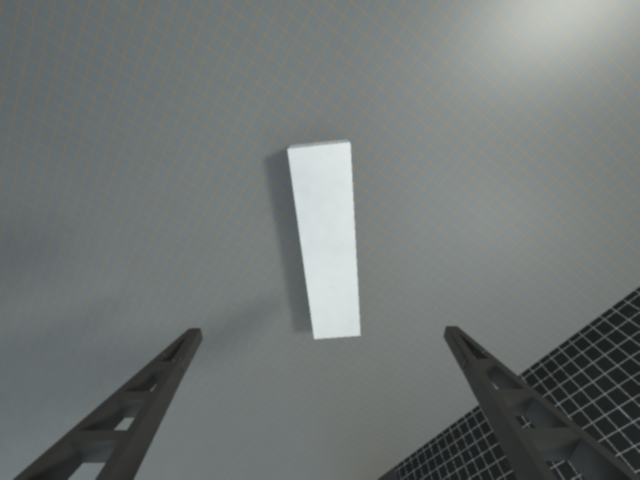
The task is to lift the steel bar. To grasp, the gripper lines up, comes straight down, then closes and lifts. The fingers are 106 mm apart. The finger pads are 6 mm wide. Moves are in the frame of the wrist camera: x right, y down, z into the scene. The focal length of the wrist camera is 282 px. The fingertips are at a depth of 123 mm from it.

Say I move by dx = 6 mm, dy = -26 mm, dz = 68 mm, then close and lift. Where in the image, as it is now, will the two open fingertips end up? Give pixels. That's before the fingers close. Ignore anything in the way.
(252, 262) and (408, 261)

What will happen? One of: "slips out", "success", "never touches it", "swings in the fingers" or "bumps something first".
never touches it
